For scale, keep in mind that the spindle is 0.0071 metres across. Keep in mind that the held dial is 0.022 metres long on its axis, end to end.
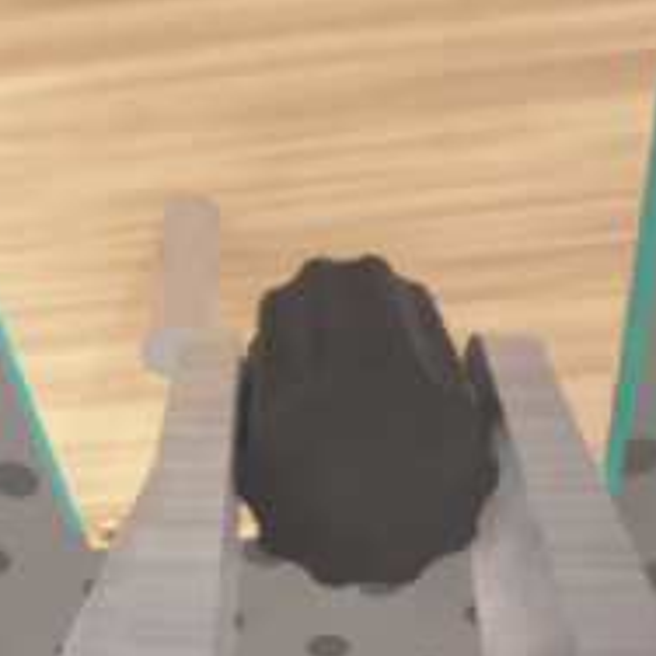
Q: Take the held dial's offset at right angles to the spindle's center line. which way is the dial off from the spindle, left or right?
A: right

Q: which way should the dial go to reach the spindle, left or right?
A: left

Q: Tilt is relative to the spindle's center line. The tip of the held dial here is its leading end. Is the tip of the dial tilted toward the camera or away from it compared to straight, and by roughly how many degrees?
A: Away from the camera, 17.8°

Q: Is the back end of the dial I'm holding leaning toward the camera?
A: Yes.

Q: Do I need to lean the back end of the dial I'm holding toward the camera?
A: No.

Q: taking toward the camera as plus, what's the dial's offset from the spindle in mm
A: +14.5 mm

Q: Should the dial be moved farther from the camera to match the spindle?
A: Yes
